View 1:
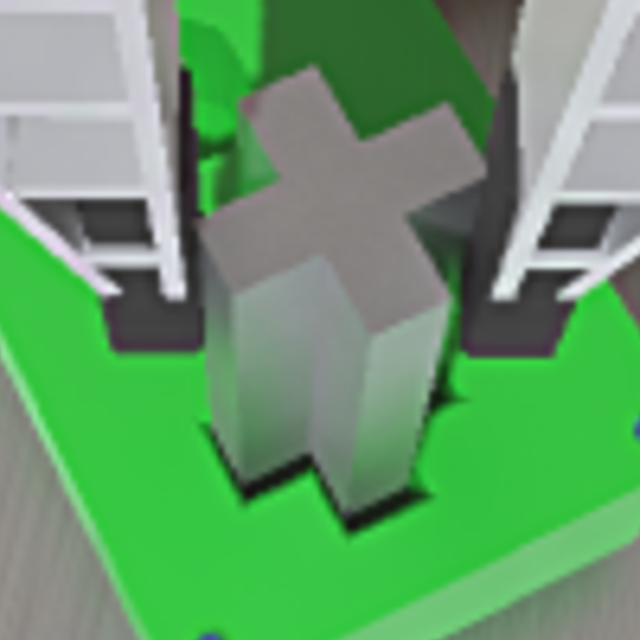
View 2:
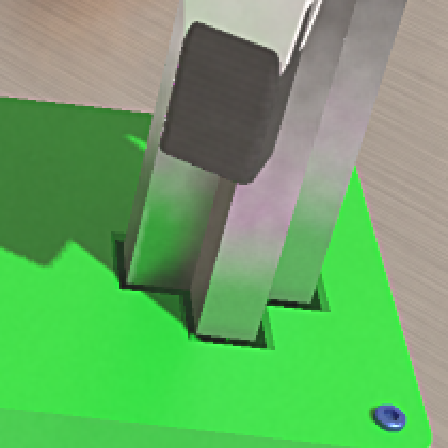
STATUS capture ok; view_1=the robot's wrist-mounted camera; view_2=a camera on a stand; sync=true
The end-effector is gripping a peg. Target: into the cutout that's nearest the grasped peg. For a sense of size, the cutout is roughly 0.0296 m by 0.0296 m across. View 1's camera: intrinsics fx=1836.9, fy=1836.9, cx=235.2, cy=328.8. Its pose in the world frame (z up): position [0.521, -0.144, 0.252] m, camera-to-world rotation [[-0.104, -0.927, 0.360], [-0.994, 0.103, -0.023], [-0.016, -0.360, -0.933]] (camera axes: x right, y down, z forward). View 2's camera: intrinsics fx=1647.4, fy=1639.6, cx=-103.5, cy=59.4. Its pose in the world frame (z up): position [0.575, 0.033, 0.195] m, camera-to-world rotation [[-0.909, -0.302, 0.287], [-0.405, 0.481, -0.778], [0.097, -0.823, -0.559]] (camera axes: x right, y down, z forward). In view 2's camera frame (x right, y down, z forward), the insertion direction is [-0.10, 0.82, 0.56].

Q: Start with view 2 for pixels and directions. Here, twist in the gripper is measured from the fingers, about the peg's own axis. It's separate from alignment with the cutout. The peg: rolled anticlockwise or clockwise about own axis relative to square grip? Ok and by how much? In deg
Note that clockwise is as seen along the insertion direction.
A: 27.5 deg anticlockwise

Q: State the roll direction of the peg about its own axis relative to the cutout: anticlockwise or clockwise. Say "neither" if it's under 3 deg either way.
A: neither

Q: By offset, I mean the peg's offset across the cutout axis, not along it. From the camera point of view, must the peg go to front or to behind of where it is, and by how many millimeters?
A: To behind, 1.1 mm

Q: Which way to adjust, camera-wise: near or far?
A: Far.

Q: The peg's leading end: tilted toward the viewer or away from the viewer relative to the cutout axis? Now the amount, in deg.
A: 0.1 deg away
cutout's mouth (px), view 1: (333, 408)
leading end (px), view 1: (324, 408)
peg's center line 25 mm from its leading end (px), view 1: (330, 335)
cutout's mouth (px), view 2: (218, 271)
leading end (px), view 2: (215, 274)
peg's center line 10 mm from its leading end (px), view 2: (229, 222)
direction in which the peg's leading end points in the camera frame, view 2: [-0.10, 0.82, 0.56]
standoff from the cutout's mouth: 0.2 mm
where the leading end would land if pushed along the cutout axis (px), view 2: (215, 275)
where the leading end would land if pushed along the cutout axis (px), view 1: (324, 408)

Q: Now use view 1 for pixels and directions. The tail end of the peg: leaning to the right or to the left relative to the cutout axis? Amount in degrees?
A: 0.1 deg left
